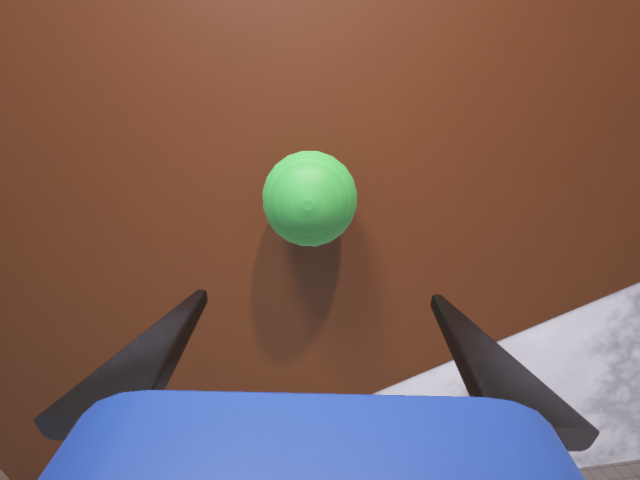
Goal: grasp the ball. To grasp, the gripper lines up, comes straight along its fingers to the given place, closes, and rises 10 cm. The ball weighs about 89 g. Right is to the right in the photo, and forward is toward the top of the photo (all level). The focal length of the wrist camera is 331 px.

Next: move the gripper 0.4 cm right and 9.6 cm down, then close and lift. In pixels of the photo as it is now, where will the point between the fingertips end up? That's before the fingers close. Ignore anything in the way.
(325, 240)

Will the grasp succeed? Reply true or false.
false

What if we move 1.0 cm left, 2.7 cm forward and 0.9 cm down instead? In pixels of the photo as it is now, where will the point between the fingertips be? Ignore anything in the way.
(294, 224)

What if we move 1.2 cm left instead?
(289, 297)
